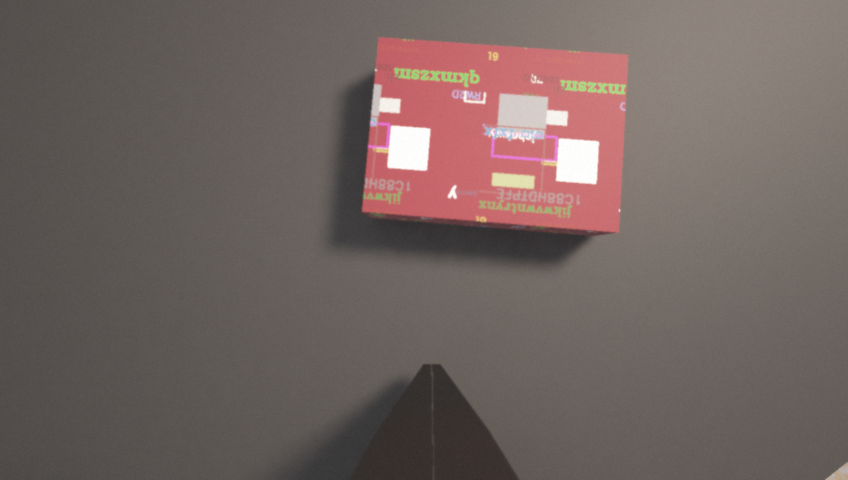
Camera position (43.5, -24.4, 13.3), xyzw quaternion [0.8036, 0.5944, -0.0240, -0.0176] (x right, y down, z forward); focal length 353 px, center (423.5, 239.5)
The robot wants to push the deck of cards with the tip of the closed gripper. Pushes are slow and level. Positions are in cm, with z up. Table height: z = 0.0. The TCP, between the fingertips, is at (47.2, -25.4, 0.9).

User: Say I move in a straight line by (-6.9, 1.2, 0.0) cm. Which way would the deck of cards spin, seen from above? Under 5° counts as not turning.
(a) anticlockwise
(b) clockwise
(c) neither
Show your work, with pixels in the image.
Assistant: The push goes from (431, 371) to (406, 173).
In the image, it goes mostly up.
The center of mass is at (491, 141).
The push's line passes left of the center of mass.
Pushing up, left of the center of mass, turns it clockwise.
Answer: b

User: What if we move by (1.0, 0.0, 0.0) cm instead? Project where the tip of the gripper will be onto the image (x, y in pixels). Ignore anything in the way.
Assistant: (440, 400)

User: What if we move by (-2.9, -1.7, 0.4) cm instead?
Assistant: (359, 305)

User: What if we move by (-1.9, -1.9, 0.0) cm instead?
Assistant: (363, 333)

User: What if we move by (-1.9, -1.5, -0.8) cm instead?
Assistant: (377, 326)
